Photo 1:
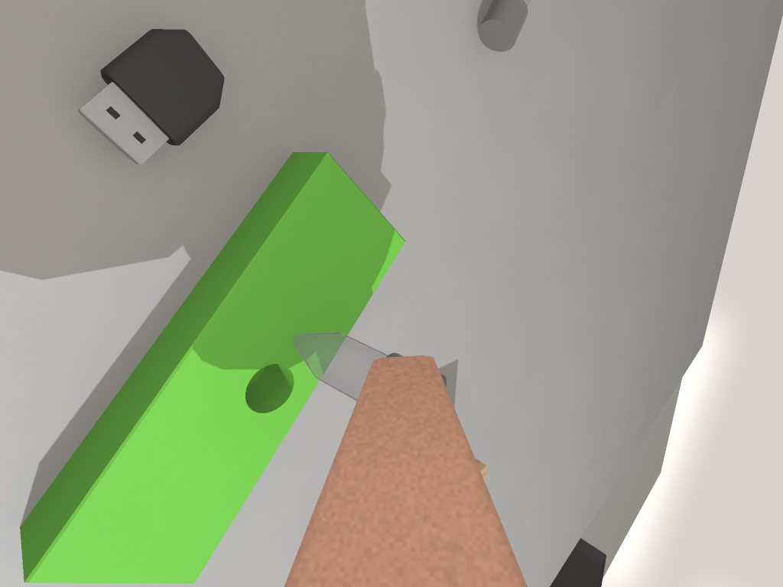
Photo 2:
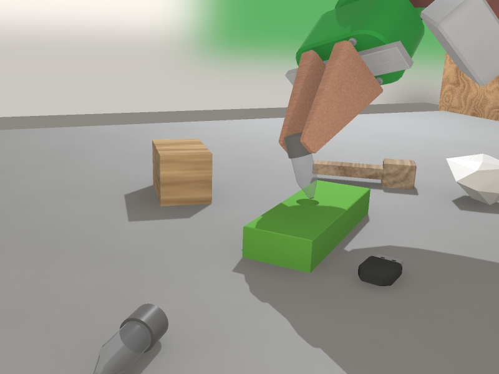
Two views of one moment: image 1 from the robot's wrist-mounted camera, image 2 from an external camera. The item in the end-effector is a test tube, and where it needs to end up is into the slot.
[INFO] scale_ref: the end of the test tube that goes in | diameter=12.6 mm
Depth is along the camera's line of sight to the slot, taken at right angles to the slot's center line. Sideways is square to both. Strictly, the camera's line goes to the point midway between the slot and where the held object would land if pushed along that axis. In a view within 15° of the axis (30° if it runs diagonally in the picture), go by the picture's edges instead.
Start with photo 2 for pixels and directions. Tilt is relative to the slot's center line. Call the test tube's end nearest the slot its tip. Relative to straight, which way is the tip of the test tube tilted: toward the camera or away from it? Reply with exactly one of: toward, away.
toward
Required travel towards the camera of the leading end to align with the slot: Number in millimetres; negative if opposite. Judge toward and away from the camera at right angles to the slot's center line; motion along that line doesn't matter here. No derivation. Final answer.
-17.0
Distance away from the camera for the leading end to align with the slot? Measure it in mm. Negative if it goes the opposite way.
17.0
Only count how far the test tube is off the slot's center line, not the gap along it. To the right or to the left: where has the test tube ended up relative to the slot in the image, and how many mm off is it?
To the right, 2.2 mm
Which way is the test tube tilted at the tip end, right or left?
Right
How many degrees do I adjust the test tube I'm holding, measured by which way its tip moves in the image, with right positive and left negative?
-17°
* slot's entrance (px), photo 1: [270, 388]
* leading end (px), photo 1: [296, 338]
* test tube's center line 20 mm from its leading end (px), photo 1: [358, 370]
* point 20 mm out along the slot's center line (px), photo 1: [309, 421]
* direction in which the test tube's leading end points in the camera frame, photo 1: [-0.83, -0.33, 0.45]
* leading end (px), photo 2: [311, 198]
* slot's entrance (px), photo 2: [307, 202]
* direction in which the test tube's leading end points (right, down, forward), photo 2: [0.25, 0.95, 0.19]
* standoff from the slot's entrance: 8.1 mm
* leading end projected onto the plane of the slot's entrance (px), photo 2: [310, 210]
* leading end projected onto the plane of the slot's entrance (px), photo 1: [281, 329]
